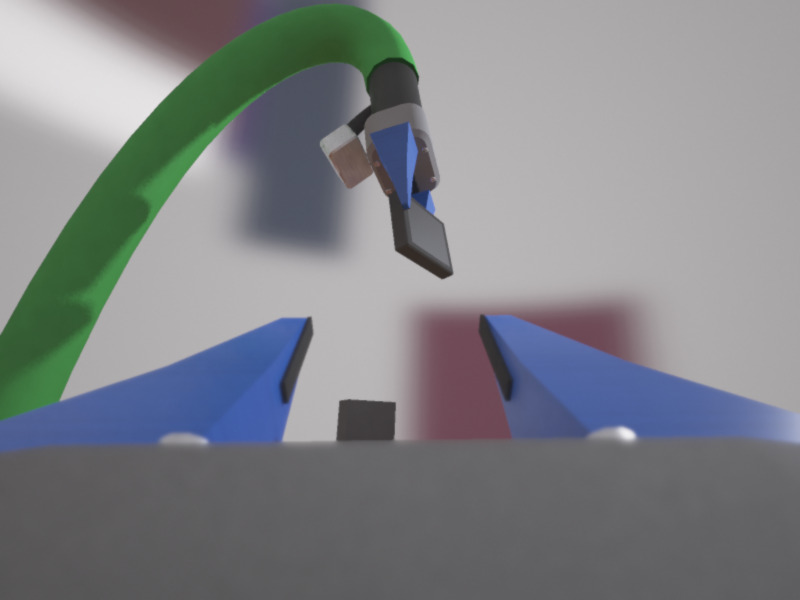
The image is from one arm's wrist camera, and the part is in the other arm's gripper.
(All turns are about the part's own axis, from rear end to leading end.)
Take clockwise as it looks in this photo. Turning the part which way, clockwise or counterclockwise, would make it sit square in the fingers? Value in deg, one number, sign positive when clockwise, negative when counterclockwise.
22
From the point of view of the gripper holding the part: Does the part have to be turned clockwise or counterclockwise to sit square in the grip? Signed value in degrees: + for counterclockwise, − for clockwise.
22
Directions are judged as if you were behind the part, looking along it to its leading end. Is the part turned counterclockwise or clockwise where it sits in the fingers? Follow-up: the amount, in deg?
clockwise, 22°
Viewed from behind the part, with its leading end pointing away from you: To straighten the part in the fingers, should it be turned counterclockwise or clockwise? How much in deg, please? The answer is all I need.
counterclockwise, 22°
